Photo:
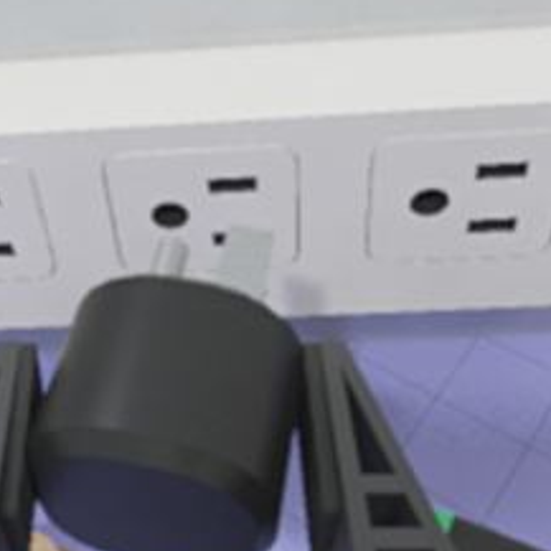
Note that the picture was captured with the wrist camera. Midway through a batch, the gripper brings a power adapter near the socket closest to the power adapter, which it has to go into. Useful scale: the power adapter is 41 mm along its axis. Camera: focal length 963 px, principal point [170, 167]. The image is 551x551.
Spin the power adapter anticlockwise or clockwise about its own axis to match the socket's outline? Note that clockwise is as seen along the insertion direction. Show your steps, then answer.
Across its tip, its midline runs from [158, 242] to [270, 262]
Matched to the socket, that would run from [159, 246] to [270, 258]
So it's rolled about 6° clockwise
Final answer: Anticlockwise
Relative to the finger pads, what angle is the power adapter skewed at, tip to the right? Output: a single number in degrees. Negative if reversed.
13
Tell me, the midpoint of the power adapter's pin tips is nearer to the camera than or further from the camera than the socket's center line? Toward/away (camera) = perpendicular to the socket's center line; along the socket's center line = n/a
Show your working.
Tip at [214, 252], socket at [204, 214]
Gap along the axis ≈ 21.8 mm
Pushed straight in, it lands at [212, 152]
Its miss has a component of 61.0 px nearer to the camera
Scale that way ≈ 4.41 px/mm
Offset = 61.0 / 4.41 = 13.8 mm
Final answer: Nearer
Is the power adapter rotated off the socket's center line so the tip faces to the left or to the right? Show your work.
Tip at [214, 252]
30 mm back along its center line: [166, 436]
If it were straight, that would be at [216, 435]
The difference has a component of 50.3 px to the left
At about 8.22 px/mm, that's 50.3 / 8.22 = 6.1 mm
Its tail end leans asin(6.1 / 30) = 12° that way, so its tip points to the right
Final answer: Right
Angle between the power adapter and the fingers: 13°
